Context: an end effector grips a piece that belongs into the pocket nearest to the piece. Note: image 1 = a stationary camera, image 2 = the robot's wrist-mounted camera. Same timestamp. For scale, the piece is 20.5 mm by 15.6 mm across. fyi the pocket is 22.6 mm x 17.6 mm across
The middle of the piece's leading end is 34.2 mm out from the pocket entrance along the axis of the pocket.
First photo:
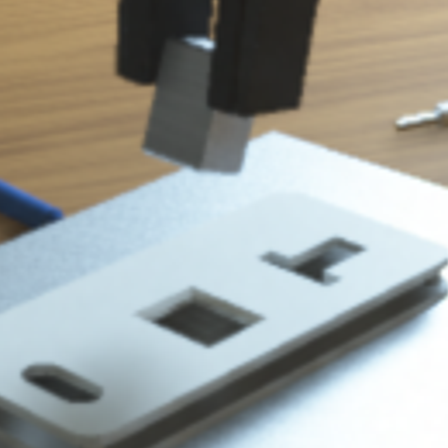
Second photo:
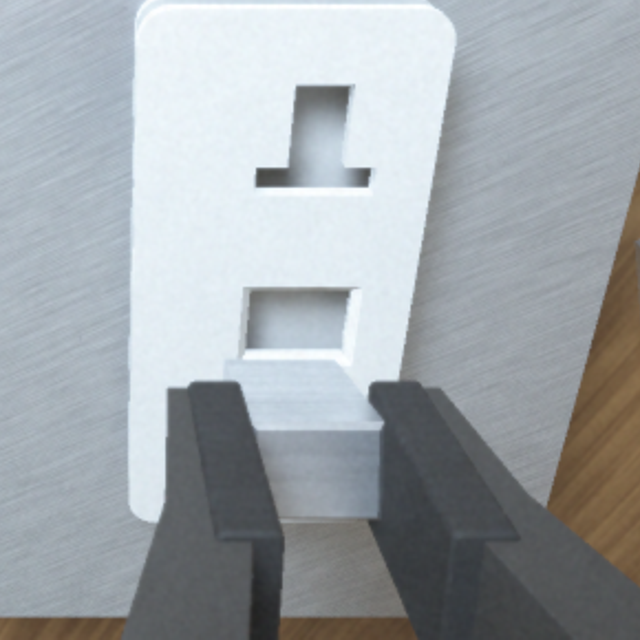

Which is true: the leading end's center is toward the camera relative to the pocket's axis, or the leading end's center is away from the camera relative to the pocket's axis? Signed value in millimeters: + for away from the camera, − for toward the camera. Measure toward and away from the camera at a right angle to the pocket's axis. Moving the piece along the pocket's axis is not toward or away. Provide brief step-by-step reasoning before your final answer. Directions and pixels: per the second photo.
The second photo: leading end at (277, 397), pocket at (298, 327)
The first photo: leading end at (190, 164), pocket at (199, 316)
Let g be the gap along the axis, d the offset away from the second photo's camera, and s the offset to the right in the second photo
s ≈ -8.2 mm
In the second photo it looks 11.1 mm out along the axis: 0.62 g + 0.78 d + 0.02 s = 11.1
In the first photo it looks 37.4 mm out along the axis: 0.89 g - 0.41 d - 0.2 s = 37.4
Solving: g = 34.3 mm, d = -12.8 mm
=> -12.8

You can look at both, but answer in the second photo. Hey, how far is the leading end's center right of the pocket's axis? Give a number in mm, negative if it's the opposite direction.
-8.2

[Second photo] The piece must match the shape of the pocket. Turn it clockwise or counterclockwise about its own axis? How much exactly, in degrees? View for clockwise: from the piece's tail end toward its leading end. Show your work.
Across its leading end, its midline runs from (227, 398) to (327, 397)
Matched to the pocket, that would run from (227, 398) to (327, 397)
So it's rolled about 0°
=> 0 degrees

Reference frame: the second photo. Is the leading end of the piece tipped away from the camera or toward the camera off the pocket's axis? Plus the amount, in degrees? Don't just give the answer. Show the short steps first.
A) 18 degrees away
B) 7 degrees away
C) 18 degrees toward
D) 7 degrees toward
If it were straight, the piece would be seen about 42° from end-on
It's seen about 24° from end-on
Its tail end leans 42 - 24 = 18° toward the camera, so its leading end points away from the camera
=> A
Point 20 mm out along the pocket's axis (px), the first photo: (198, 242)
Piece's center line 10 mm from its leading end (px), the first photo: (199, 125)
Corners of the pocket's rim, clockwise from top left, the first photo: (142, 314), (191, 290), (257, 318), (208, 343)
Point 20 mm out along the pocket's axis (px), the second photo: (318, 387)
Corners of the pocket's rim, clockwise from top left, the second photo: (251, 294), (353, 294), (344, 358), (245, 358)
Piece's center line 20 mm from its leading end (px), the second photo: (302, 444)
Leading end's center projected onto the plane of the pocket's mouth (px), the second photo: (249, 291)
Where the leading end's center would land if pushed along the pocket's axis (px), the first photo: (192, 288)

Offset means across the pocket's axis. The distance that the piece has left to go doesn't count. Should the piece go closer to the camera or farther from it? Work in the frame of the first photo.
Closer

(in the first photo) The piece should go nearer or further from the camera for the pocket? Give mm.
Nearer, 15.2 mm.
